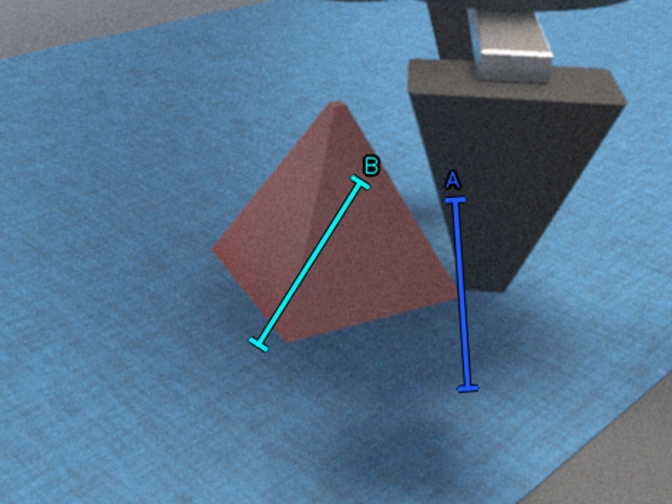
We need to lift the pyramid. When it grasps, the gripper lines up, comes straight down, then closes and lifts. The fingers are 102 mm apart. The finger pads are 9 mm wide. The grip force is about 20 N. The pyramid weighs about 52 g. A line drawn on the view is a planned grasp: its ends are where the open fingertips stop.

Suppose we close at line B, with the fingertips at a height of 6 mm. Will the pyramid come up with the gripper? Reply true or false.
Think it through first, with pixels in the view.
Open fingertips: [258, 344] and [360, 182]
Way in: clear.
The fingers overlap it by 47 mm from their tips.
They meet a corner or a slope.
That's too steep for friction to hold.
Answer: false
